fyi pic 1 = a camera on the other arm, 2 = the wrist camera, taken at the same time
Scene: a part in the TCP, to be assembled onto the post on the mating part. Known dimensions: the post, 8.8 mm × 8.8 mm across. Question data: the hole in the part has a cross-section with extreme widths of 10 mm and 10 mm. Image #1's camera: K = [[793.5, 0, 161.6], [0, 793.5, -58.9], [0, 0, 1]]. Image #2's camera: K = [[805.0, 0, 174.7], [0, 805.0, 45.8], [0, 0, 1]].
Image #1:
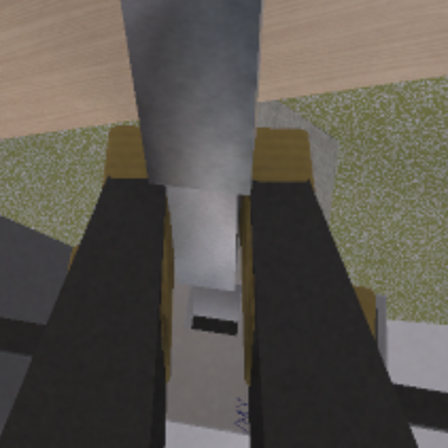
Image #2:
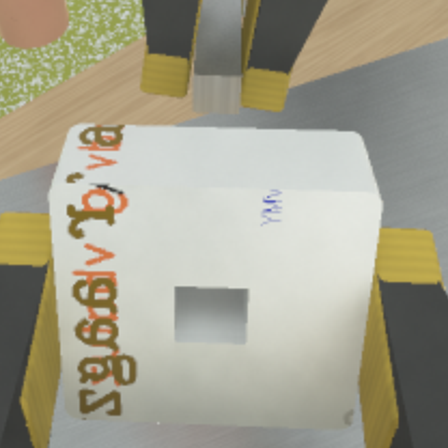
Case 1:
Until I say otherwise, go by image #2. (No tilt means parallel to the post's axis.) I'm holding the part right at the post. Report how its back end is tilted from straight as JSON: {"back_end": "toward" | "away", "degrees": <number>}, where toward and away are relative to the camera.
{"back_end": "toward", "degrees": 9}
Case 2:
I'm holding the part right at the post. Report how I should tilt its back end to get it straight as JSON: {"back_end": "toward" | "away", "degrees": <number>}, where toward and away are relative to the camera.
{"back_end": "away", "degrees": 9}
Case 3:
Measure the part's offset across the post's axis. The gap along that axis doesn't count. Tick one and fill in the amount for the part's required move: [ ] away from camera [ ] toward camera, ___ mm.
Toward camera, 4 mm
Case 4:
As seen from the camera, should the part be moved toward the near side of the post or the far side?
near
